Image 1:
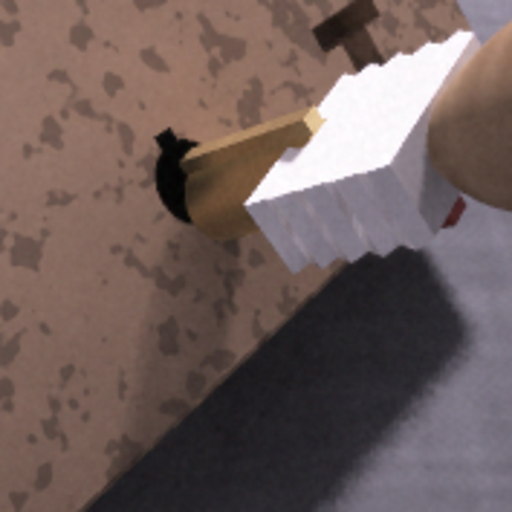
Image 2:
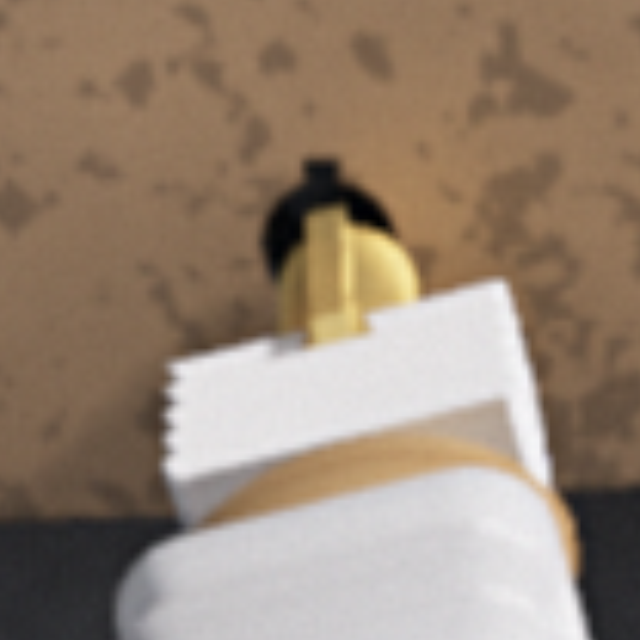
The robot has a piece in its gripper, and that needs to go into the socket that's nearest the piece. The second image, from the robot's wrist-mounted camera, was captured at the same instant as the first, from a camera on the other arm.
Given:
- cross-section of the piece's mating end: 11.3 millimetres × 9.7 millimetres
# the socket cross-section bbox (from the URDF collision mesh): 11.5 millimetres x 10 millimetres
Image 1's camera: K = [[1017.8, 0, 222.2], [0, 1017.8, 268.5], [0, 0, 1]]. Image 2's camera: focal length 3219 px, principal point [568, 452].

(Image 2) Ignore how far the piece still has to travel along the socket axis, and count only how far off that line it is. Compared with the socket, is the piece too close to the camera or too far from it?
Too far

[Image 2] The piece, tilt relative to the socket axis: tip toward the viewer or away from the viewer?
Toward

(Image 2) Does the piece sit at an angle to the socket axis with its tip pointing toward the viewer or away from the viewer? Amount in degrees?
Toward, 2°

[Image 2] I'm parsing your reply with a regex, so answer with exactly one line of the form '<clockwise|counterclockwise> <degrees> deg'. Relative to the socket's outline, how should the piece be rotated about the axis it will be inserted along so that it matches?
clockwise 10 deg

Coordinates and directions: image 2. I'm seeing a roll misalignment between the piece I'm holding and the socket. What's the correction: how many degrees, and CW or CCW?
10° CW

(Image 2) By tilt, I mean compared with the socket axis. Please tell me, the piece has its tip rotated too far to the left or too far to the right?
Too far to the left.

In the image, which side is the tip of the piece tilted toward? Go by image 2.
Left
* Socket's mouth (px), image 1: [191, 181]
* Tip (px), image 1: [215, 200]
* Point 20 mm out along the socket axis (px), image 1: [308, 135]
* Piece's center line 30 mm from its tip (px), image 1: [432, 136]
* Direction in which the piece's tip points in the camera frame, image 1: [-0.68, 0.15, 0.72]
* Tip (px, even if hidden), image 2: [347, 289]
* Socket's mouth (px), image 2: [329, 244]
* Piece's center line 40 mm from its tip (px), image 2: [362, 546]
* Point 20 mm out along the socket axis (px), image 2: [308, 342]
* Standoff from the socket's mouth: 0.6 mm
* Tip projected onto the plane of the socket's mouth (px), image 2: [348, 286]
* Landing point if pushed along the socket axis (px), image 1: [212, 201]

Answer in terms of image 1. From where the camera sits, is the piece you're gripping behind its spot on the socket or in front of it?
Behind
